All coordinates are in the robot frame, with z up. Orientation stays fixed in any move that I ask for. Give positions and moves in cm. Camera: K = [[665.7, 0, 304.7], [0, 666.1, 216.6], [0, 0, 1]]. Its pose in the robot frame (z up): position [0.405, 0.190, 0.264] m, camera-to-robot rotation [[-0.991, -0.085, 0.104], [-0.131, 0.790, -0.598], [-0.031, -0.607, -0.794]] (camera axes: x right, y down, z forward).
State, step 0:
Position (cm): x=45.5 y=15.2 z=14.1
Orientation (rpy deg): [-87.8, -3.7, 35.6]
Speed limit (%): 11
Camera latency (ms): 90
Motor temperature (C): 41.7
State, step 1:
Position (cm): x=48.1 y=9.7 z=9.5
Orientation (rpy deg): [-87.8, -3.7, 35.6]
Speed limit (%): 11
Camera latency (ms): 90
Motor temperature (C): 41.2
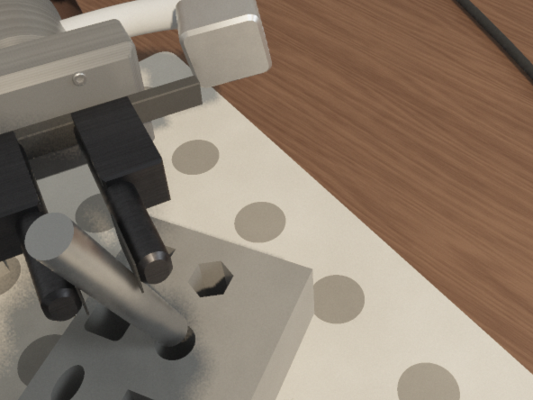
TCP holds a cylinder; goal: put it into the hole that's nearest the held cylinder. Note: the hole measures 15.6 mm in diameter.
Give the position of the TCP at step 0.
x=45.5 y=15.2 z=14.1
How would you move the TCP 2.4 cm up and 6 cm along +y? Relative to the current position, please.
x=0.0 y=6.0 z=2.4
